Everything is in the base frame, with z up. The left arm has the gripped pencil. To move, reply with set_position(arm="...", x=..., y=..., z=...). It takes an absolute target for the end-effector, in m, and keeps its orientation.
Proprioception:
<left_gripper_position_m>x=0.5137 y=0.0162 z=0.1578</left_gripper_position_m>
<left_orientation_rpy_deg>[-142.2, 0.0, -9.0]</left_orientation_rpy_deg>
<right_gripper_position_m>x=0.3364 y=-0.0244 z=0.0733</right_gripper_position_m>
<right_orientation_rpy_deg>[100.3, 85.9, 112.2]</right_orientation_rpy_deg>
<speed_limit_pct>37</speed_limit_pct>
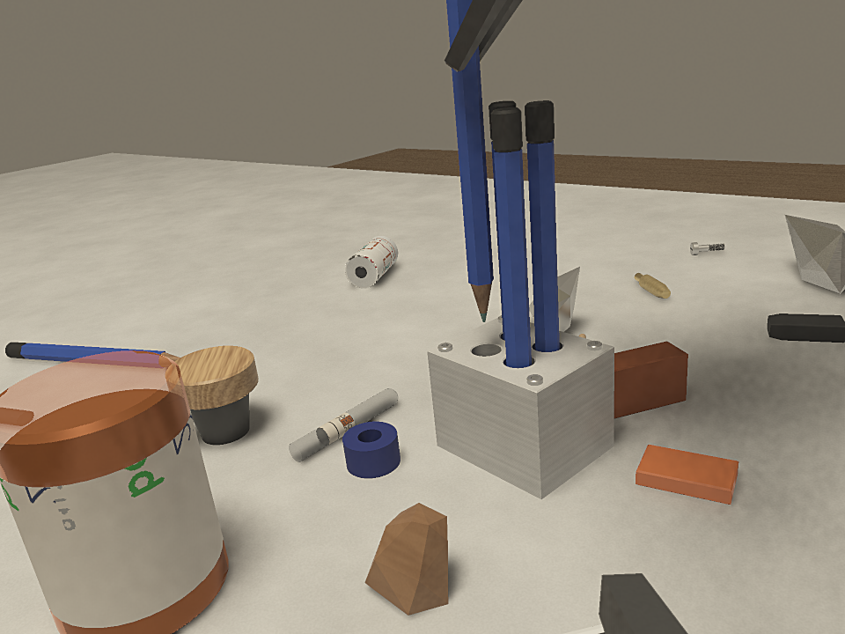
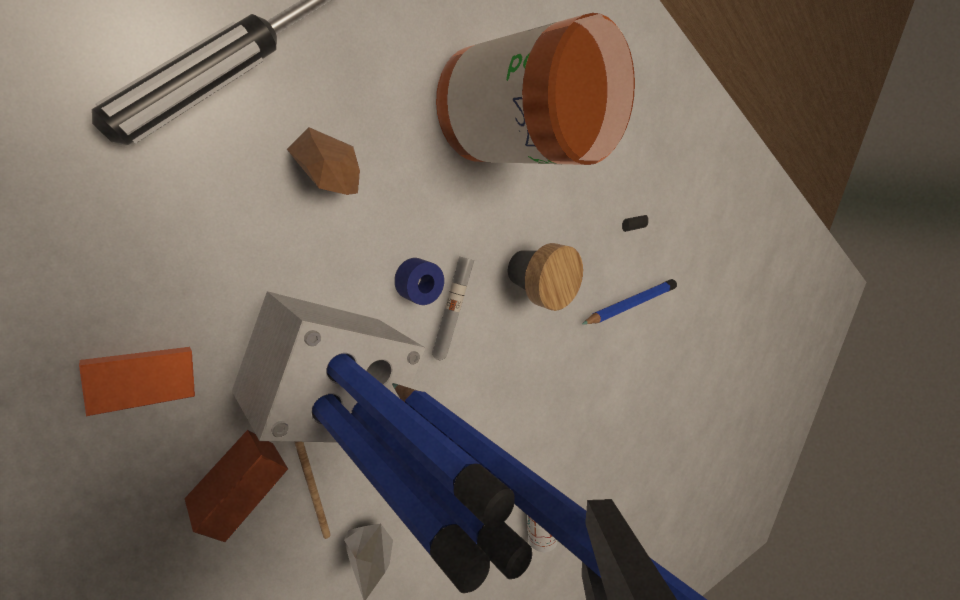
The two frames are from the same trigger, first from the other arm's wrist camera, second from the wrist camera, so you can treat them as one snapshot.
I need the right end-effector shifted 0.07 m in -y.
set_position(arm="right", x=0.3364, y=-0.0944, z=0.0733)

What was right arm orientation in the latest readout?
[100.3, 85.9, 112.2]

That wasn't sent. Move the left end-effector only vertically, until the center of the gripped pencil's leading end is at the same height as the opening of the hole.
set_position(arm="left", x=0.5137, y=0.0162, z=0.1453)
